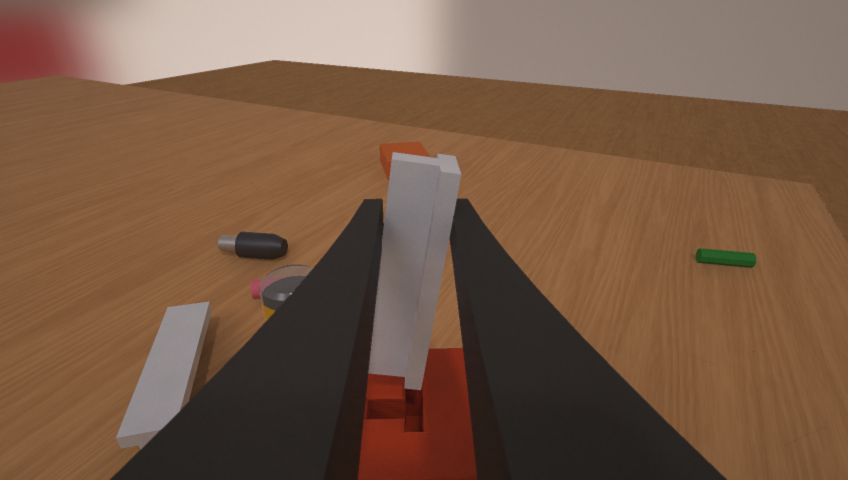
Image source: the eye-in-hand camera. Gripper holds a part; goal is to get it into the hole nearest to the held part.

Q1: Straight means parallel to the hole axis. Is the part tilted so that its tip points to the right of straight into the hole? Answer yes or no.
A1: no
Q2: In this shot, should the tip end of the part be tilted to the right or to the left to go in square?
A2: It should be tilted to the right.
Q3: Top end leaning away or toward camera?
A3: away
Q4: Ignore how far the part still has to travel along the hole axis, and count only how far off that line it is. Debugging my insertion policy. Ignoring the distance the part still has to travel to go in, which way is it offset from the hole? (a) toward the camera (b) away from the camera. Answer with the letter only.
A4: b
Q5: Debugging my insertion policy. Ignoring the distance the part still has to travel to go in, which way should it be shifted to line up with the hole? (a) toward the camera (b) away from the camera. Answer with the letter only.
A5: a
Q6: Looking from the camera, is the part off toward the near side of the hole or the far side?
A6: Far side
